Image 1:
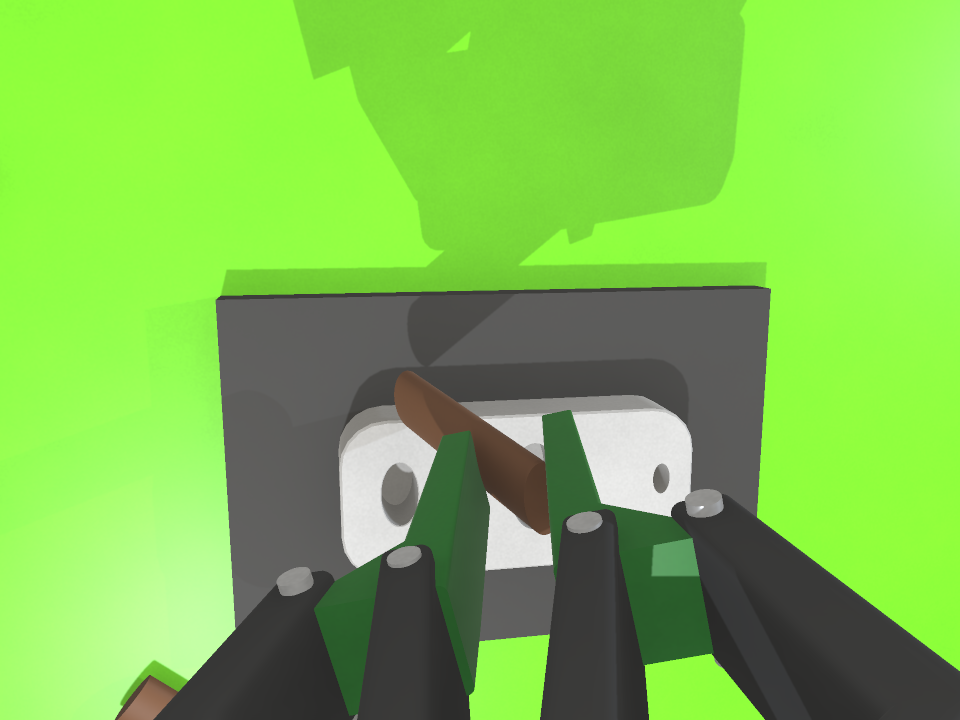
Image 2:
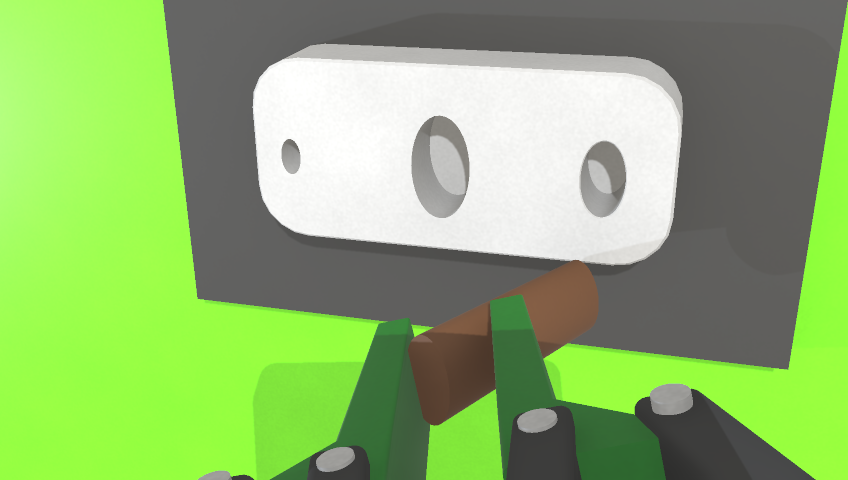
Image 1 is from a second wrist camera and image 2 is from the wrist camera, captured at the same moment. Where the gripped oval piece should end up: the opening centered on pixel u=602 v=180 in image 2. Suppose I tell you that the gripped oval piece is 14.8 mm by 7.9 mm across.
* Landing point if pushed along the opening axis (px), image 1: [409, 396]
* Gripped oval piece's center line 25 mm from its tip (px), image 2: [519, 329]
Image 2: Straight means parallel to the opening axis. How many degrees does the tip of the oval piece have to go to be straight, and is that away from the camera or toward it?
3.8°, toward the camera
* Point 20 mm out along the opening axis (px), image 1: [407, 526]
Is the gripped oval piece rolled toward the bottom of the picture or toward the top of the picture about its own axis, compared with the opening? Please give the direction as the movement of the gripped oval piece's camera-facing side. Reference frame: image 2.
Up
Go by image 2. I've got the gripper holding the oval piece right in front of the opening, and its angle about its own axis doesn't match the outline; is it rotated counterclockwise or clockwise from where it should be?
It's rotated 13.7° counterclockwise from where it should be.
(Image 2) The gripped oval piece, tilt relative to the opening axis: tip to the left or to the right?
Right
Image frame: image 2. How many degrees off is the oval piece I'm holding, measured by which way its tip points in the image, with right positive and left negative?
20.8°
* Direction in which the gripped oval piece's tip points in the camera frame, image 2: [0.57, -0.20, 0.79]
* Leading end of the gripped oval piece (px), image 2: [580, 295]
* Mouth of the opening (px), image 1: [399, 494]
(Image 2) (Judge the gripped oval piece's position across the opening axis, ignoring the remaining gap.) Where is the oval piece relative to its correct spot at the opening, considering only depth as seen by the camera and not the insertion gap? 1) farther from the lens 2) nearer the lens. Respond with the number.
1
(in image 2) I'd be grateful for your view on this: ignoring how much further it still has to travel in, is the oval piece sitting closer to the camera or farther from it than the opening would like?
farther
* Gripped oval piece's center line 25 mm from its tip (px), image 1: [463, 439]
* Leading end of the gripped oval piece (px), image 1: [411, 400]
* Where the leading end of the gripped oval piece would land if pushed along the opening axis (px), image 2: [582, 288]
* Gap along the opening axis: 0.0033 m
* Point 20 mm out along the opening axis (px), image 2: [592, 216]
